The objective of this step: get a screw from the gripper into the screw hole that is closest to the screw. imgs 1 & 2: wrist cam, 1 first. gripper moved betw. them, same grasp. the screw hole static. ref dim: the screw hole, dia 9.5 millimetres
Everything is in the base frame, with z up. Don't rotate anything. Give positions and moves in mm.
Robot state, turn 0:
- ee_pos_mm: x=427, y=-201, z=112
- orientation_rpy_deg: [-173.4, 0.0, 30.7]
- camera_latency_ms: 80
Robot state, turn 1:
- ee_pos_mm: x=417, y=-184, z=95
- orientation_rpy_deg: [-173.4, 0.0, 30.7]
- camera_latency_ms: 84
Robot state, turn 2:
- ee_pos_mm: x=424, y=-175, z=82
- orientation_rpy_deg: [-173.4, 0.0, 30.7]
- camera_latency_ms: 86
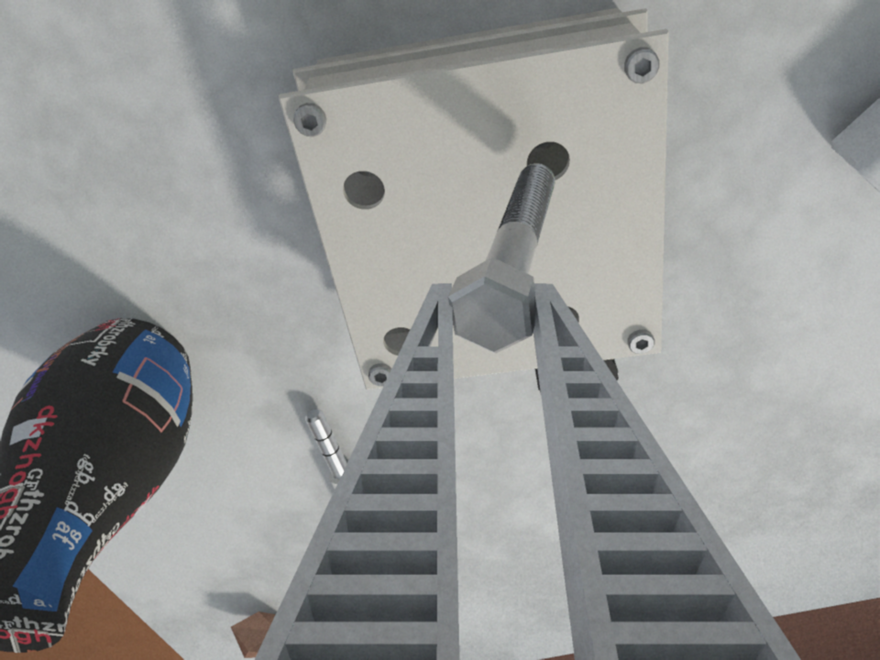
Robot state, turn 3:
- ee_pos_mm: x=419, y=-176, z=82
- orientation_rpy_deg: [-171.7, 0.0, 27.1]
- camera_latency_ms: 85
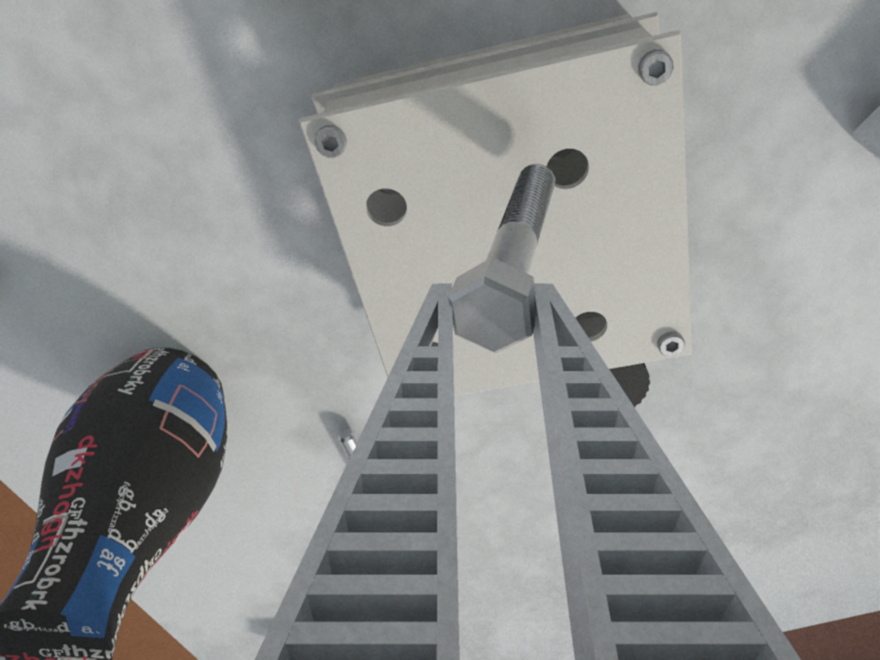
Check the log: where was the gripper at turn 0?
x=427, y=-201, z=112
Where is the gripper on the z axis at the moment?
82 mm
